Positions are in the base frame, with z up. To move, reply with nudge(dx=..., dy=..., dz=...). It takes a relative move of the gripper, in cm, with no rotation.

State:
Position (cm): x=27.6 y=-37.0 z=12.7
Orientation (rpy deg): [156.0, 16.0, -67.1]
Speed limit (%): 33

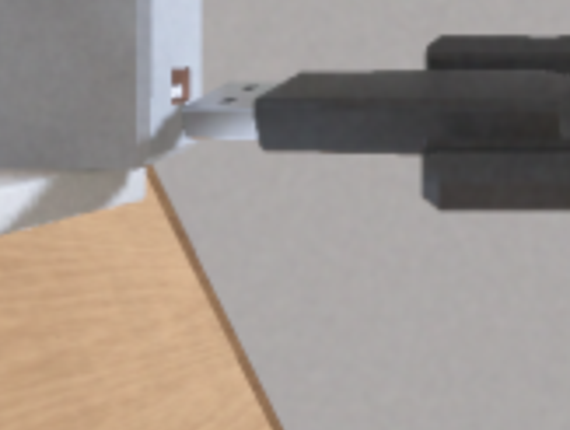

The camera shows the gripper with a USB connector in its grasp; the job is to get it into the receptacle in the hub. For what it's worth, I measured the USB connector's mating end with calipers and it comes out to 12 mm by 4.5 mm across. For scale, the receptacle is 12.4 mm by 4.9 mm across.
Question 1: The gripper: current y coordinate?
-37.0
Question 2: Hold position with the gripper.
nudge(dx=0.0, dy=0.0, dz=0.0)
